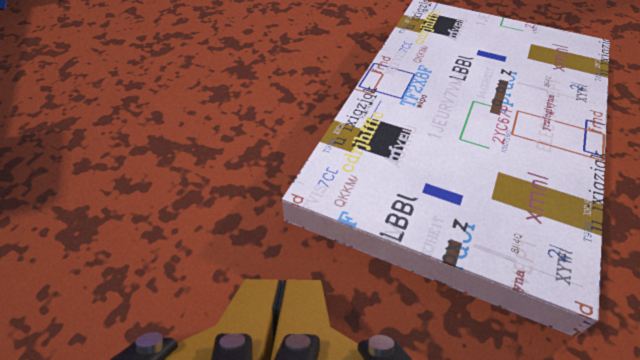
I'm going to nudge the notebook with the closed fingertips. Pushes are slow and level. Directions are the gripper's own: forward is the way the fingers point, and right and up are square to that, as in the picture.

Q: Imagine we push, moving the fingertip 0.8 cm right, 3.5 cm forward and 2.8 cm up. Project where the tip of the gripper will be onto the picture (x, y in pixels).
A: (315, 171)

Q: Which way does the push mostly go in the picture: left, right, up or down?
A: up

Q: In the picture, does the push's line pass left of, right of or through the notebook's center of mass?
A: Left of it

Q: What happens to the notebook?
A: It slides, and turns clockwise by about 10° (seen from above).
